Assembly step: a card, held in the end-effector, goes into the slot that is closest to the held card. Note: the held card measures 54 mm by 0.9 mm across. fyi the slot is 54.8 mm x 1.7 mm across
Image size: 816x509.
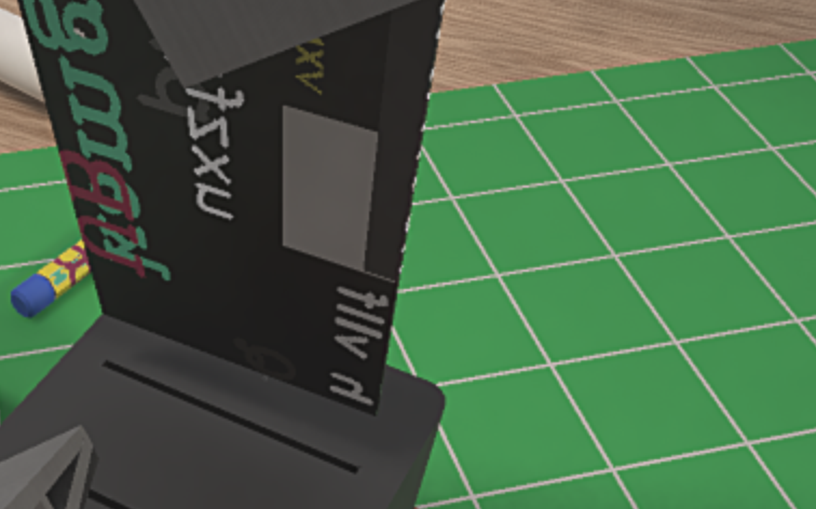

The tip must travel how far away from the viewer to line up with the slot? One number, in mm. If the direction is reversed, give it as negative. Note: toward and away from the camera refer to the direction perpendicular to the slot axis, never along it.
0

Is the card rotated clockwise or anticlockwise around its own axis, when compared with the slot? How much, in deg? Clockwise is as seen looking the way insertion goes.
anticlockwise, 2 degrees

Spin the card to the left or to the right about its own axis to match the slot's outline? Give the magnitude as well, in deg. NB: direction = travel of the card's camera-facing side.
left, 2 degrees

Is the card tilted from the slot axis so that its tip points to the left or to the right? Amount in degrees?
right, 4 degrees

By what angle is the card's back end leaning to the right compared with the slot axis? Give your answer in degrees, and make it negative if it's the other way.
-4

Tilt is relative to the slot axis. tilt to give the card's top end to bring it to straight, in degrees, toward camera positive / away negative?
-7°

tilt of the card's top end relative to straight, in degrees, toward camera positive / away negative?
+7°
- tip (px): (234, 361)
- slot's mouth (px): (224, 413)
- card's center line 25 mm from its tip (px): (226, 258)
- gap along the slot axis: 13 mm
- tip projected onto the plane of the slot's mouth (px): (233, 412)
